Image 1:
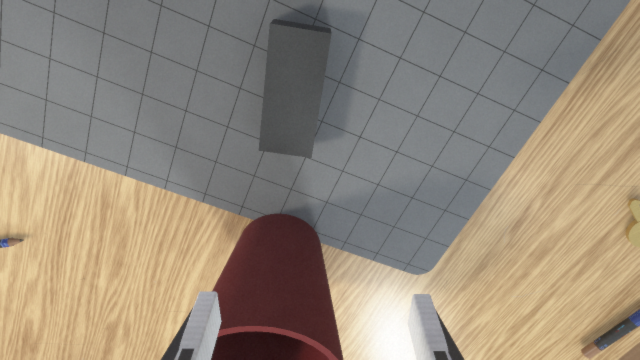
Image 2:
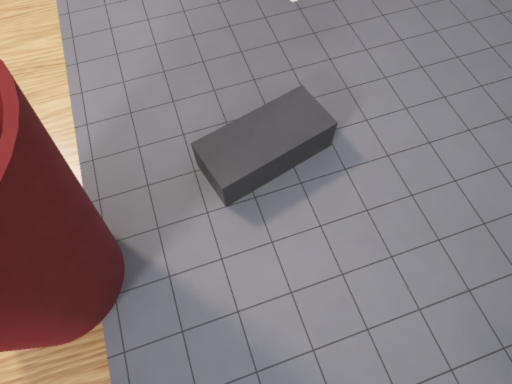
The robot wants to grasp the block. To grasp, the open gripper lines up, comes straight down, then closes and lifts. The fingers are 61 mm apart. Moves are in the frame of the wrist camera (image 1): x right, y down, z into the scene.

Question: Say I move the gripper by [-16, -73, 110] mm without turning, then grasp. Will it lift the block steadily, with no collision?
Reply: Yes
